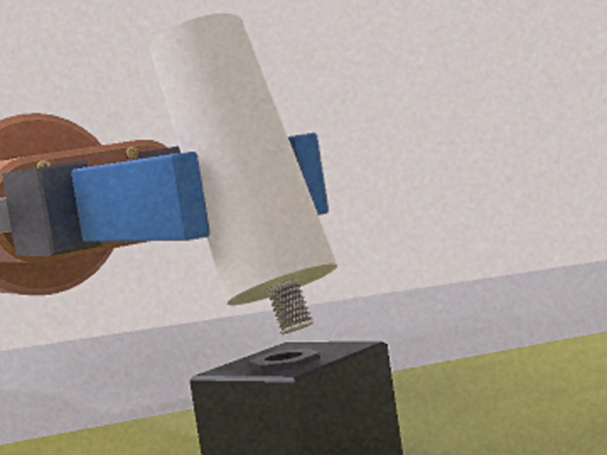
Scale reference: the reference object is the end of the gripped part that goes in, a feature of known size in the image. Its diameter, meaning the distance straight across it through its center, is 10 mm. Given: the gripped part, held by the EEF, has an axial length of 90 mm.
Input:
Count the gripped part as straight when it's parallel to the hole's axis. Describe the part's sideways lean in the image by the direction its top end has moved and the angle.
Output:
Left, 10°
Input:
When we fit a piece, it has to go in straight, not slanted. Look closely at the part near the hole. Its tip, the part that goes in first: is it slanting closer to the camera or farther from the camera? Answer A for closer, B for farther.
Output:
A
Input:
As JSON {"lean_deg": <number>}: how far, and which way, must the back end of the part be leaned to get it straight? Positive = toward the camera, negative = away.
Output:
{"lean_deg": 16}
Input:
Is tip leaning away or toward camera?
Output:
toward
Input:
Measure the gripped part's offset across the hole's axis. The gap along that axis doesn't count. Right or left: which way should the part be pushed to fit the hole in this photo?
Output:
It should be pushed to the left.
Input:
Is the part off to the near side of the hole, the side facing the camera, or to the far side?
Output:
near
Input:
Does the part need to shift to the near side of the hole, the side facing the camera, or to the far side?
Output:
far
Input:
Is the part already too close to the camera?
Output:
Yes
